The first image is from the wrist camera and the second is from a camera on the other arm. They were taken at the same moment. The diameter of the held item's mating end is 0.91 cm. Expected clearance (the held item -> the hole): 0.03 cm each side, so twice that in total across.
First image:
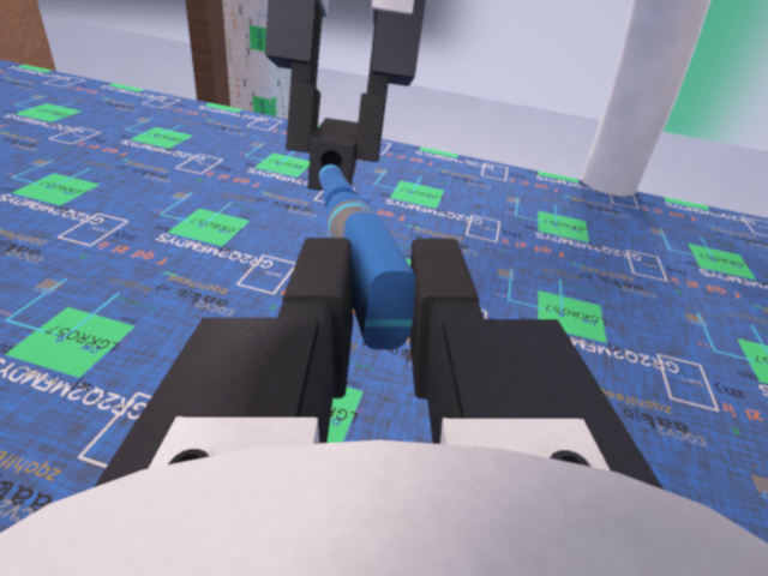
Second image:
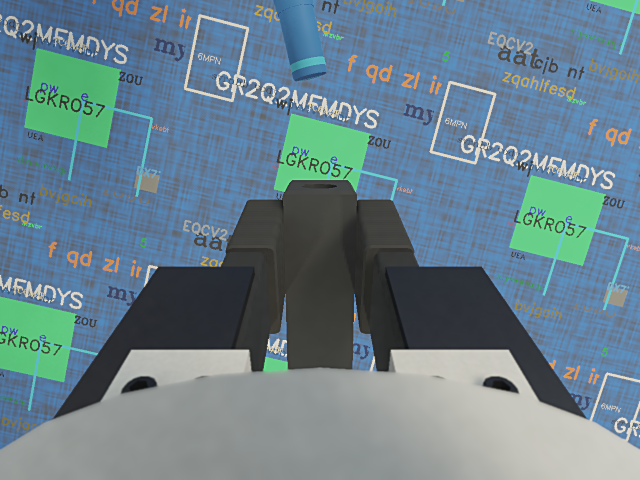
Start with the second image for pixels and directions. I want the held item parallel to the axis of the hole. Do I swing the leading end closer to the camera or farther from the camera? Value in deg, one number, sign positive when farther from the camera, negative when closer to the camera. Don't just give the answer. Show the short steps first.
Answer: If it were straight, the held item would be seen about 96° from end-on
It's seen about 97° from end-on
Its rear end leans 97 - 96 = 1° farther from the camera, so its leading end points closer to the camera
So: 1
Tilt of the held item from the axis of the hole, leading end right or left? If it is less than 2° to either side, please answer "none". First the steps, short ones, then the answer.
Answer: Leading end at [310, 76]
10 mm back along its center line: [301, 35]
If it were straight, that would be at [310, 34]
The difference has a component of 8.8 px left
At about 3.92 px/mm, that's 8.8 / 3.92 = 2.2 mm
Its rear end leans asin(2.2 / 10) = 13° that way, so its leading end points right
So: Right
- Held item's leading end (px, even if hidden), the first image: [330, 175]
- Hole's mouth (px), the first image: [331, 161]
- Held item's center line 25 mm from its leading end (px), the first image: [339, 197]
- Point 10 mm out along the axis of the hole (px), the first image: [329, 166]
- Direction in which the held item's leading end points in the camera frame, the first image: [-0.22, -0.49, 0.84]
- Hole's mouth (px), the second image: [319, 186]
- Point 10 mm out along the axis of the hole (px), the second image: [319, 150]
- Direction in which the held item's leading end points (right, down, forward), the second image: [0.23, 0.94, 0.25]
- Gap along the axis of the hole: 28.8 mm
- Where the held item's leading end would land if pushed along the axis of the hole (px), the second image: [311, 186]
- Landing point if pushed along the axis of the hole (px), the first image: [336, 159]
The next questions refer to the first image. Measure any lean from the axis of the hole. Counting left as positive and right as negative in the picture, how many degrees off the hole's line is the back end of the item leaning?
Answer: -13°
